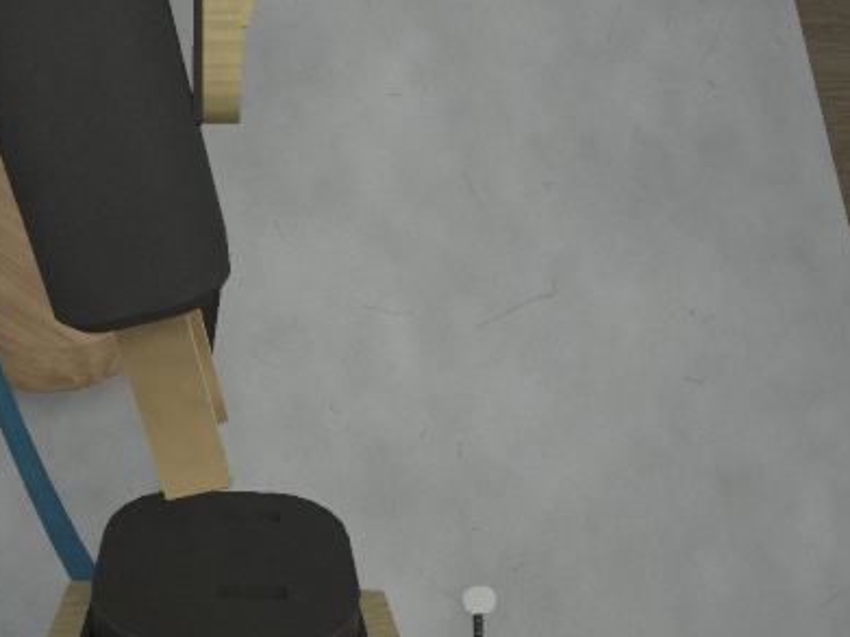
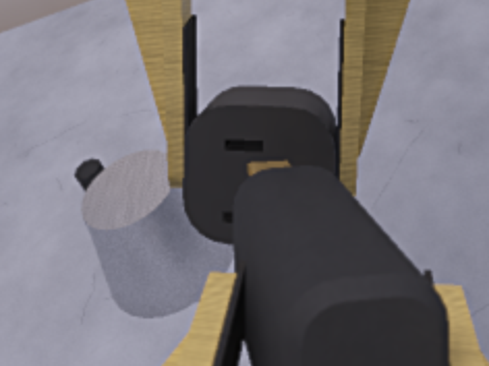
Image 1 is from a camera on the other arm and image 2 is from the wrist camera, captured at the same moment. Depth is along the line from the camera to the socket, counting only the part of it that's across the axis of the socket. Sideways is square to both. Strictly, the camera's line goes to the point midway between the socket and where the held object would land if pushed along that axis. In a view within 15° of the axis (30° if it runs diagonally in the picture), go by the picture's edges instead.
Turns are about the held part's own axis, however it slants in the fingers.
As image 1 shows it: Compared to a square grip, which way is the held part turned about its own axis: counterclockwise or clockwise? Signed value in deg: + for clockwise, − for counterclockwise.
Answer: -2

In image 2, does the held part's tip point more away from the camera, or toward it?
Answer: Away

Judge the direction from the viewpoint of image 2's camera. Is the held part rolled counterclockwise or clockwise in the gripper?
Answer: Counterclockwise

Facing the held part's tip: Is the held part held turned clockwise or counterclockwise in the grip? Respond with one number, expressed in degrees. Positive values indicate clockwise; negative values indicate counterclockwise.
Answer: 2
